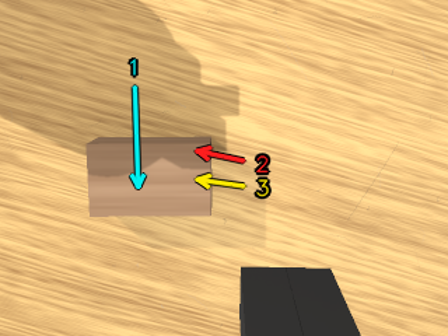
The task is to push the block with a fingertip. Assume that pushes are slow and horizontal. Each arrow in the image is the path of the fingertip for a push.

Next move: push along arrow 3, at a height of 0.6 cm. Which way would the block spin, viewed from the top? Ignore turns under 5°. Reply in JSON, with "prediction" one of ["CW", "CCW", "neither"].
{"prediction": "neither"}
